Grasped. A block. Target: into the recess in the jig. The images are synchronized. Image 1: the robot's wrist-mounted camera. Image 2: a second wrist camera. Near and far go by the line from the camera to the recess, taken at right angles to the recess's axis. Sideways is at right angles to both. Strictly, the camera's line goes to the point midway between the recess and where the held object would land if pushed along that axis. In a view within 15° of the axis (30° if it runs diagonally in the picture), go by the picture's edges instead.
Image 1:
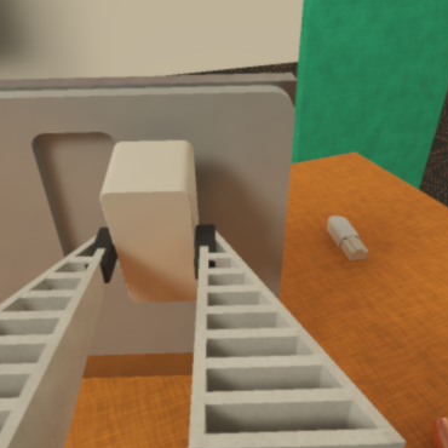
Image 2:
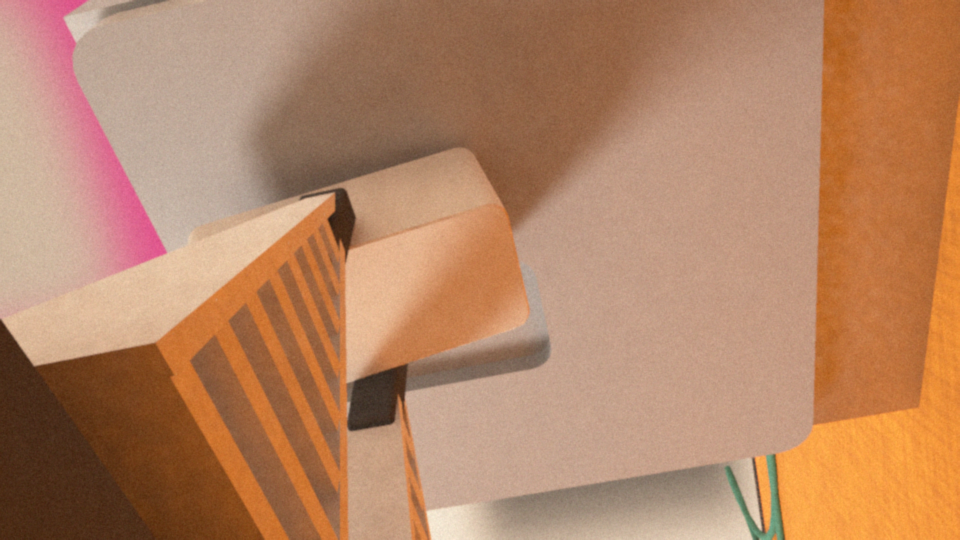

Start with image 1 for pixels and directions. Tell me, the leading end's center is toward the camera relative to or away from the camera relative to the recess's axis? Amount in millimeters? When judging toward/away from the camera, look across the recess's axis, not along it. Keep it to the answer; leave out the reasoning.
14 mm toward

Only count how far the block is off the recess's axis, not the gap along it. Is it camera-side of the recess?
Yes.

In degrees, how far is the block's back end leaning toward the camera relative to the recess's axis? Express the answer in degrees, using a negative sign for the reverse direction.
-11

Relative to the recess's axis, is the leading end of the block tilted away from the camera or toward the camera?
Toward

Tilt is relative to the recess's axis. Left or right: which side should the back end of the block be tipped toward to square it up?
Left

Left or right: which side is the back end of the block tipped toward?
Right

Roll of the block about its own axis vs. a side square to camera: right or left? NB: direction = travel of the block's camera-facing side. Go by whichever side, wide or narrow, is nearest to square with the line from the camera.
Left

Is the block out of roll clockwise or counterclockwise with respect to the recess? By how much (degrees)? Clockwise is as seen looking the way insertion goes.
0°
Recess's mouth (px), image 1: (88, 206)
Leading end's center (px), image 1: (162, 203)
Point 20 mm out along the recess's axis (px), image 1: (71, 240)
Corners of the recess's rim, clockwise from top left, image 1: (27, 133), (115, 131), (137, 265), (67, 266)
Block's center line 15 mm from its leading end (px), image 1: (158, 237)
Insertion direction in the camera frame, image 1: [-0.02, -0.55, 0.83]
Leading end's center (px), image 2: (350, 243)
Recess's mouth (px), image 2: (410, 337)
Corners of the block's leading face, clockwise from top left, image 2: (182, 230), (471, 142), (498, 255), (237, 338)
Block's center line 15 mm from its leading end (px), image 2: (358, 290)
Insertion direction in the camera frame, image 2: [-0.02, -0.55, 0.83]
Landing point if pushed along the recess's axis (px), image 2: (353, 228)
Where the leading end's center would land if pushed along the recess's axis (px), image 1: (164, 196)
